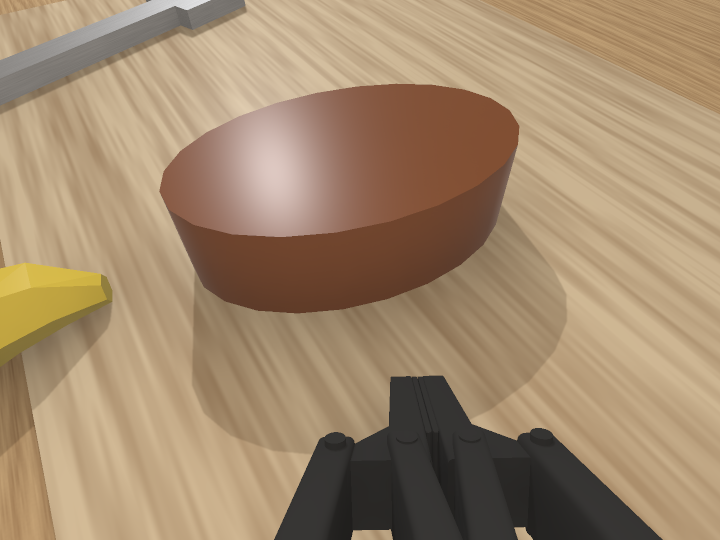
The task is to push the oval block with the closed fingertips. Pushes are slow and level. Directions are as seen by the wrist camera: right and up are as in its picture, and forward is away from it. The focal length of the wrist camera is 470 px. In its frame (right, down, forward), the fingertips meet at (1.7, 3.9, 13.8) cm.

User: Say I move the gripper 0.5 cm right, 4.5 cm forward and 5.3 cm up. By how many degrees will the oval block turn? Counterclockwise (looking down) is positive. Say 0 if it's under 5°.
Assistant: 19
